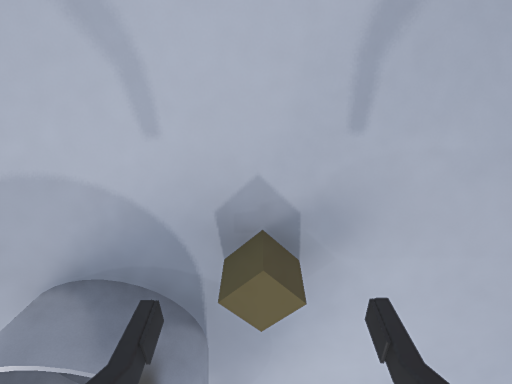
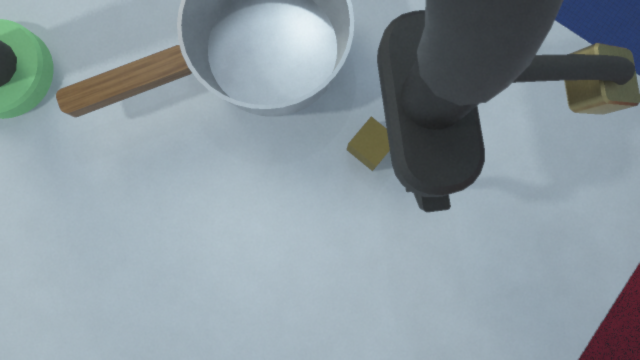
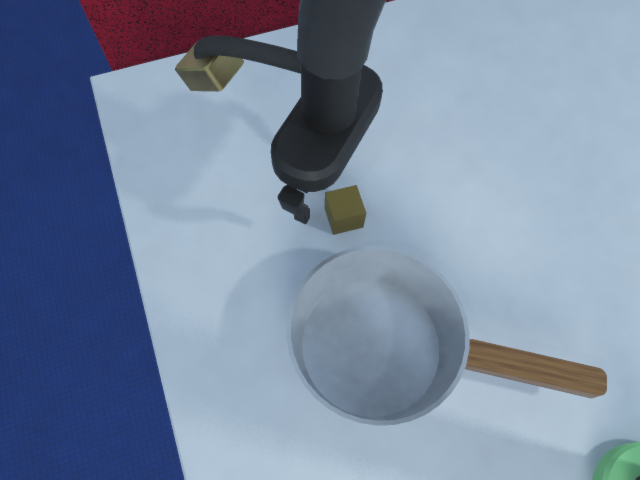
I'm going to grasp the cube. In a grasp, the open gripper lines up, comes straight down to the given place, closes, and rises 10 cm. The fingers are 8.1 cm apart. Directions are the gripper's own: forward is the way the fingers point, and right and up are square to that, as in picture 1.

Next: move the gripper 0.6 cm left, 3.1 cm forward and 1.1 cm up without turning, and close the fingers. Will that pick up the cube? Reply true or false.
false

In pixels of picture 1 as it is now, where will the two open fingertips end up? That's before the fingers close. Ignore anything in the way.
(164, 238) and (337, 236)

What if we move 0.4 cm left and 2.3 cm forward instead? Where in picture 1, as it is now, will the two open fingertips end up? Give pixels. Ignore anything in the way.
(166, 269) and (341, 267)

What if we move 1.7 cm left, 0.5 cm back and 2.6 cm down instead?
(128, 361) and (319, 361)

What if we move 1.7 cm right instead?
(204, 309) and (410, 308)

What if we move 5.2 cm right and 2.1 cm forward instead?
(289, 270) and (468, 268)

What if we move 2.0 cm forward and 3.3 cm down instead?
(184, 320) and (343, 319)

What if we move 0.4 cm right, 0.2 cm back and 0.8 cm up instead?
(166, 301) and (381, 299)

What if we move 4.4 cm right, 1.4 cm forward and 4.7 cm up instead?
(270, 188) and (499, 184)
